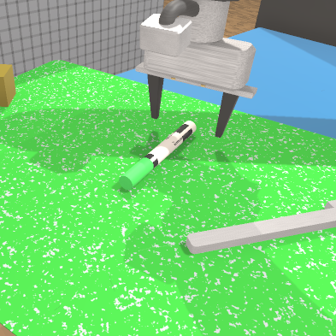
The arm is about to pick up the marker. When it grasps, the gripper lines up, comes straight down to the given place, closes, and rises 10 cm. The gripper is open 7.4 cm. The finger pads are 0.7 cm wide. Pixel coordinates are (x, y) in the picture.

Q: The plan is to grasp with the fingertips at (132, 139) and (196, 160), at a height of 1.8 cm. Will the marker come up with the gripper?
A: No.
